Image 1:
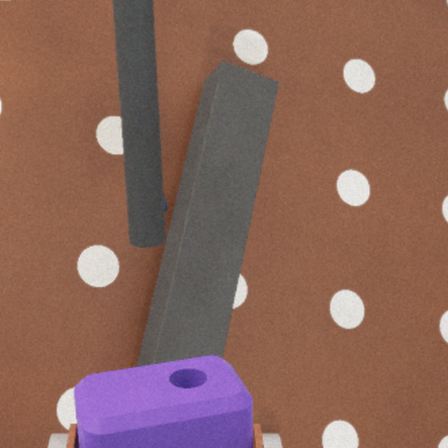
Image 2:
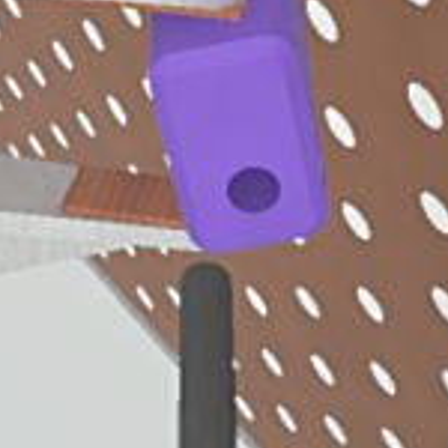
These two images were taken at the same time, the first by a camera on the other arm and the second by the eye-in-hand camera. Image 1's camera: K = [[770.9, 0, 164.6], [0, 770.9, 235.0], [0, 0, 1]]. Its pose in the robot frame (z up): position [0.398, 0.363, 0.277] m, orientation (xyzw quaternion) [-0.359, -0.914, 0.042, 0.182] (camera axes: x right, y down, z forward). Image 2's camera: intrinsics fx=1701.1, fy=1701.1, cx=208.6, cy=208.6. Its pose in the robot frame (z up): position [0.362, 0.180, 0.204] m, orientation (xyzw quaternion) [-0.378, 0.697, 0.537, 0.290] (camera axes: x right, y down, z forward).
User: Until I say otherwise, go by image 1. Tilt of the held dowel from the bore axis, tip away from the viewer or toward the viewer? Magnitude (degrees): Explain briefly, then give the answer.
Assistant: Tip at [147, 241]
30 mm back along its center line: [136, 53]
If it were straight, that would be at [136, 53]
The difference has a component of 0.0 px toward the viewer
At about 0.75 px/mm, that's 0.0 / 0.75 = 0.0 mm
Its rear end leans asin(0.0 / 30) = 0° that way
=> 0°
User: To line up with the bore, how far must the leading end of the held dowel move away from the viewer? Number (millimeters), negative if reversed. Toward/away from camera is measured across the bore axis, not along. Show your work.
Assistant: Image 1: tip at [147, 241], bore at [188, 378]
Image 2: tip at [205, 283], bore at [253, 190]
Let g be the gap along the axis, d the offset away from image 1's camera, and s the offset to the right in image 1
s ≈ -5.7 mm
In image 1 it looks 22.2 mm out along the axis: 0.87 g + 0.5 d + 0.01 s = 22.2
In image 2 it looks -6.1 mm across the axis (right is positive): 1.0 d - 0.07 s = -6.1
Solving: g = 29.3 mm, d = -6.5 mm
=> +6.5
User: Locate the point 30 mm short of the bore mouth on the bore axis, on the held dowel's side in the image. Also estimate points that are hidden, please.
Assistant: [181, 223]
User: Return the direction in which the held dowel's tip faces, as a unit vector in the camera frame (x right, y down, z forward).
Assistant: [0.05, 0.94, 0.33]
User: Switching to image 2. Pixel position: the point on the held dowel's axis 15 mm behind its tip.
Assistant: [206, 363]
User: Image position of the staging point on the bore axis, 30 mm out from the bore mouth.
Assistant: [261, 326]
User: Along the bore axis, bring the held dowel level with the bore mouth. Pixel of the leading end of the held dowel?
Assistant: [204, 152]
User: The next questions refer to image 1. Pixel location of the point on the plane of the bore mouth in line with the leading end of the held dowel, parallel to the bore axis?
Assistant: [157, 398]
